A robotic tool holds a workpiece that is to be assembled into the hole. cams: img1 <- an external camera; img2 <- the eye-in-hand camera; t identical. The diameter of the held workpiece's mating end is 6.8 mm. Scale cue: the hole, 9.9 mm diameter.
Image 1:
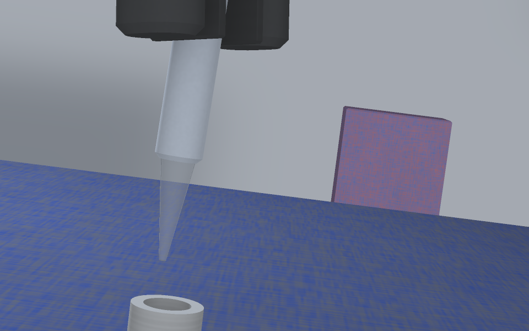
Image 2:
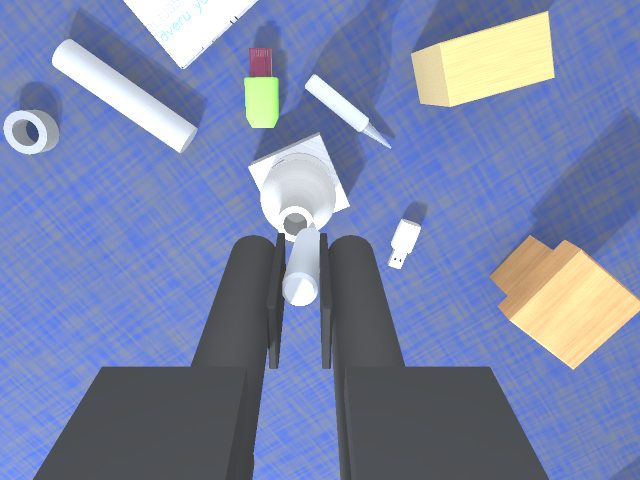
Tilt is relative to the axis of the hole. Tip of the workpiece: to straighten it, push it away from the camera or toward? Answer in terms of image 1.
Away
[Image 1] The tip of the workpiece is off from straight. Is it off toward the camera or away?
toward
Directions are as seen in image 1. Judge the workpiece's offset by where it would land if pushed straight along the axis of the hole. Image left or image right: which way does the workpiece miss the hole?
Image left
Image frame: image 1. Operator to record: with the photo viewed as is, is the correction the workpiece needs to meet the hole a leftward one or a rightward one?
Rightward
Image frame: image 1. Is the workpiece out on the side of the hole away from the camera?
No
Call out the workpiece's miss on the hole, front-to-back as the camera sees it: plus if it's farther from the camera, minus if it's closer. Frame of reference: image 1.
-8 mm
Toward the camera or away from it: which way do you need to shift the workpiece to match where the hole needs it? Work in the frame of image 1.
Away
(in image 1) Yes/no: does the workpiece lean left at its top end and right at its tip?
no
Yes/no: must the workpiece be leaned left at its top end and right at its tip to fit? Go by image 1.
yes
